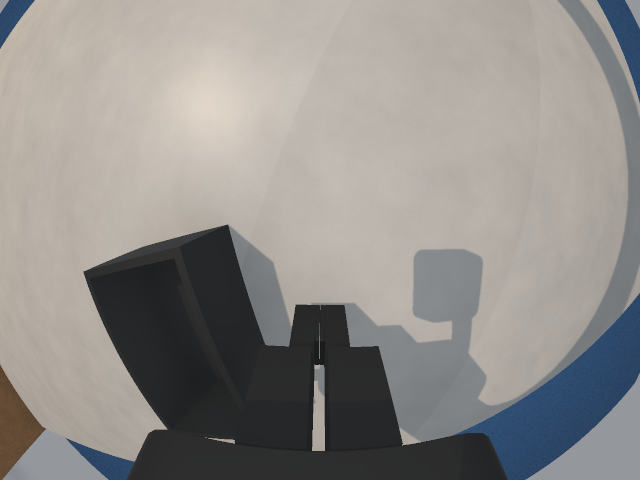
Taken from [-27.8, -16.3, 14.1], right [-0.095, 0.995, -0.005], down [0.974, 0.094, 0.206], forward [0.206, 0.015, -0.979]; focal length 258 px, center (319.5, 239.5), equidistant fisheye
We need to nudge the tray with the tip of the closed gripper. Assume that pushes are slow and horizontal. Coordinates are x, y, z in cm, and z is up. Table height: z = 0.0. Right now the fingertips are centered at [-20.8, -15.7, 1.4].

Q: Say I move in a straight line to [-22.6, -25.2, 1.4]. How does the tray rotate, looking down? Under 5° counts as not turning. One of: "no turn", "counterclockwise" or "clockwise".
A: counterclockwise

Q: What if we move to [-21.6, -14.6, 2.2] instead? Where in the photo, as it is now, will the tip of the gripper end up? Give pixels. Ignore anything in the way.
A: [341, 312]

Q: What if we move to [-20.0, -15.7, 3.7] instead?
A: [318, 353]
